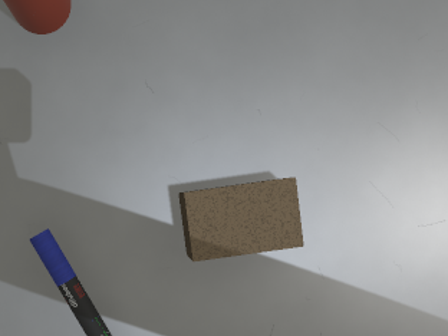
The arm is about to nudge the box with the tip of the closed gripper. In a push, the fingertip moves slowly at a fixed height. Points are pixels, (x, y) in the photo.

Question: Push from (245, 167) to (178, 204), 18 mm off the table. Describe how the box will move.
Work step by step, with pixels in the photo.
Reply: In the photo, it goes mostly left.
The center of mass is at (237, 218).
The push's line passes above the center of mass.
Pushing left, above the center of mass, turns it counterclockwise.
Answer: It slides, and turns counterclockwise by about 15° (seen from above).
